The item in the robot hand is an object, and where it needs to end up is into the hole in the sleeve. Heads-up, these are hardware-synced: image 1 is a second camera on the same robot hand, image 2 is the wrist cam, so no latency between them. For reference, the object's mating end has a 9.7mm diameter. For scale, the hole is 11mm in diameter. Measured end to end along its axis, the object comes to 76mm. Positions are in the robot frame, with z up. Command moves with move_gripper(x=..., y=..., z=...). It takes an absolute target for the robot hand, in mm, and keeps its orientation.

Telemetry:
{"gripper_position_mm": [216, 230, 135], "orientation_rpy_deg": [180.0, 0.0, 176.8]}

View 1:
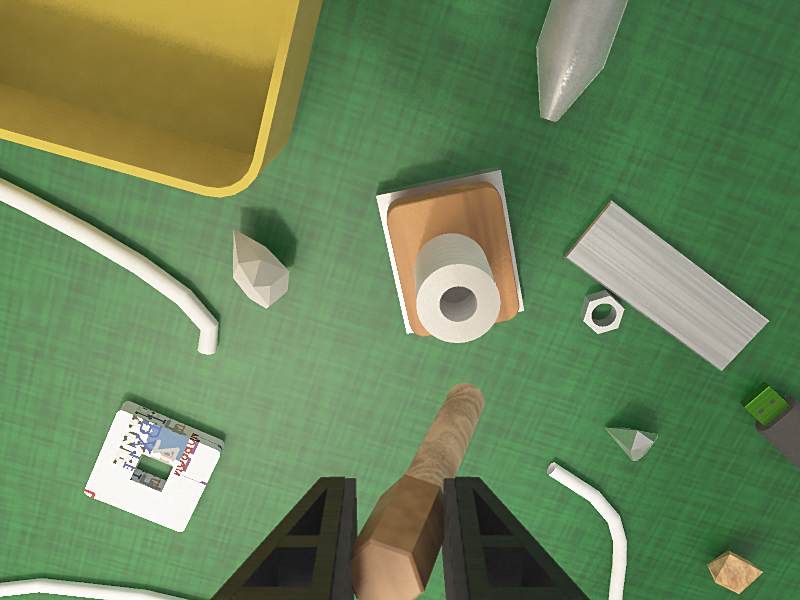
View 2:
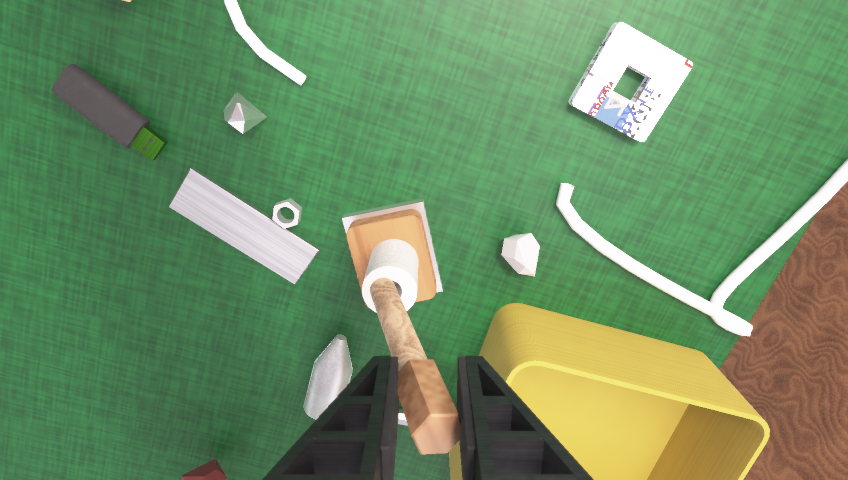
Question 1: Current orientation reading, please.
[180.0, 0.0, 176.8]
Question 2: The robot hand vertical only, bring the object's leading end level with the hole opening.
move_gripper(x=216, y=230, z=105)
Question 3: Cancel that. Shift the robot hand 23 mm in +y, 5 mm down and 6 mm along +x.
move_gripper(x=222, y=253, z=130)
